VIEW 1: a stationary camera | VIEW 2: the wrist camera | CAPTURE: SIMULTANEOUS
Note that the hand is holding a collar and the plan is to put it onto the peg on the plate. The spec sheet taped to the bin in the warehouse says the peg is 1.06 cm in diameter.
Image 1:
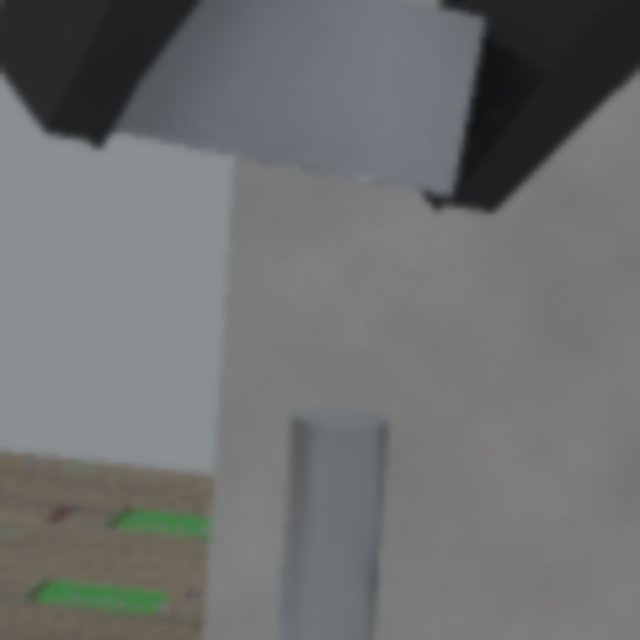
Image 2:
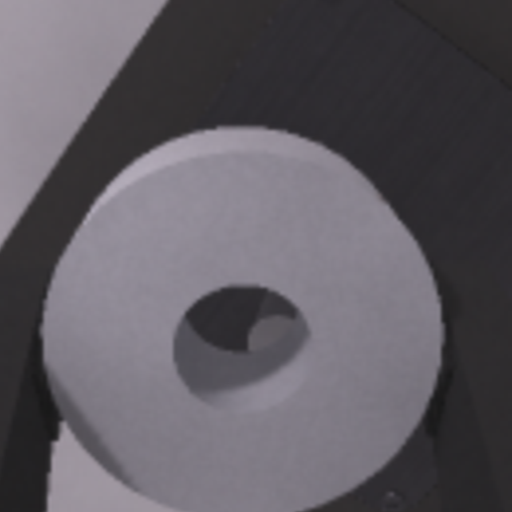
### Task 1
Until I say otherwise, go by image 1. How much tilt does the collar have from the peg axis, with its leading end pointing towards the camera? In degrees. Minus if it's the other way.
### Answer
+8.1
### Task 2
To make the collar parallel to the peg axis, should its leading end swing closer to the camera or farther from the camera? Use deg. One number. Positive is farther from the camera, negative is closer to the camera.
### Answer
+8.1
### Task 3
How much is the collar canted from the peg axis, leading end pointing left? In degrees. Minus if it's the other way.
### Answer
+6.9
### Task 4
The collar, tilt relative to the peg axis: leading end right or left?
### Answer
Left
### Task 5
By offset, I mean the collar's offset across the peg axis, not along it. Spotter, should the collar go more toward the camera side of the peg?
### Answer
Yes
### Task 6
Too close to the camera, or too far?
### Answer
Too far.
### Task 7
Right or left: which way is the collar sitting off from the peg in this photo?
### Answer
left
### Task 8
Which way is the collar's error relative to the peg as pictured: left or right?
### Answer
Left
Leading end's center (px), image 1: (237, 154)
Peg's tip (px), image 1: (339, 417)
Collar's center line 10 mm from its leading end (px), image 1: (254, 65)
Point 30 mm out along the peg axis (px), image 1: (357, 144)
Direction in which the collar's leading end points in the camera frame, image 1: [-0.19, 0.98, -0.03]
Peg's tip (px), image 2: (278, 344)
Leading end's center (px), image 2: (240, 297)
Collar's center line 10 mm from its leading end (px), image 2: (241, 322)
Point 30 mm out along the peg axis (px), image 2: (250, 426)
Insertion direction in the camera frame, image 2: [0.17, -0.12, 0.98]
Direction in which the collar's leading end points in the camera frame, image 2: [-0.01, -0.09, 1.00]
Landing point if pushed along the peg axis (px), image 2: (267, 242)
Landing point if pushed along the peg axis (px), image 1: (222, 385)
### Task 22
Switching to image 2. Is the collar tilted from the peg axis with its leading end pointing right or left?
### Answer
Left
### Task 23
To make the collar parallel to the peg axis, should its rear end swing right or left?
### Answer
Left
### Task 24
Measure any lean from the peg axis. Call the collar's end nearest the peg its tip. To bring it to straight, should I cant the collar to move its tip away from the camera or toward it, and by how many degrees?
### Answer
Tip toward the camera, 5.4°
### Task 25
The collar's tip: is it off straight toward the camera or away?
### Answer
Away, by 5.4°.
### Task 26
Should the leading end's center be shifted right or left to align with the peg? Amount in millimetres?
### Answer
8.0 mm right
